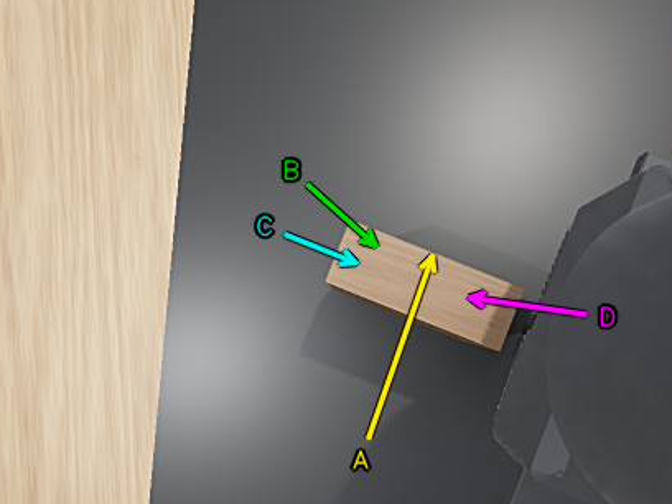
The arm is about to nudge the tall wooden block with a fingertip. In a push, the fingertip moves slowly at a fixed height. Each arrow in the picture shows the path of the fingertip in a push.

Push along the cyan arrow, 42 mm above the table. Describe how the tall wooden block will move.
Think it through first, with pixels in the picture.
The push goes from [286, 235] to [355, 262].
In the picture, it goes mostly right.
The center of mass is at [417, 291].
The push's line passes through the center of mass.
Pushing right, through the center of mass, slides it with almost no turn.
Answer: It slides along with almost no turn.
